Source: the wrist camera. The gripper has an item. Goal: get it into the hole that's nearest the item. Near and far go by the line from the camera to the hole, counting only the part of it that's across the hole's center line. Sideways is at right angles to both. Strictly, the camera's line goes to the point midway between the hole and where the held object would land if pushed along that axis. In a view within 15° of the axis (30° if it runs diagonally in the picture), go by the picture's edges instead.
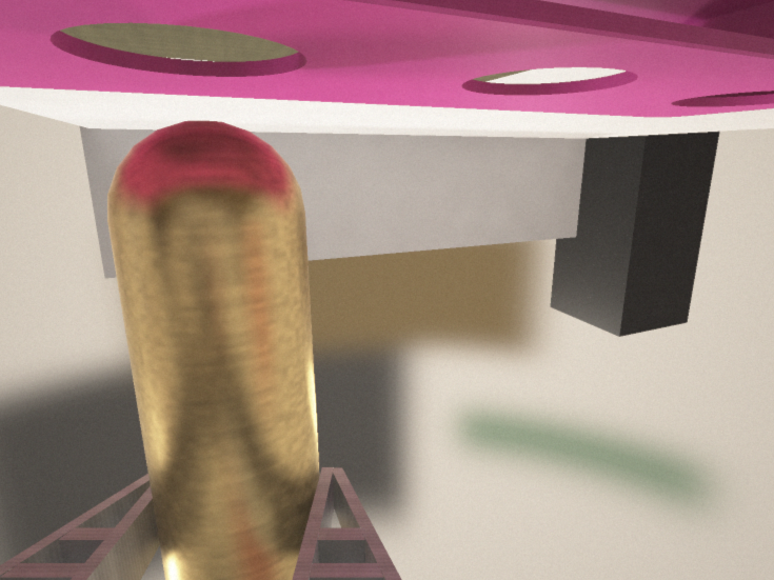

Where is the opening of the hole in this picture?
(191,56)
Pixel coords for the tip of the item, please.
(204,122)
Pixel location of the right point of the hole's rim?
(304,65)
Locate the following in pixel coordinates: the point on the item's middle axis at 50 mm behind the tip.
(236,433)
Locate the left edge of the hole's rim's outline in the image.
(55,46)
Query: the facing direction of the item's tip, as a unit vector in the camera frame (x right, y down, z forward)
[-0.01, -0.97, -0.24]
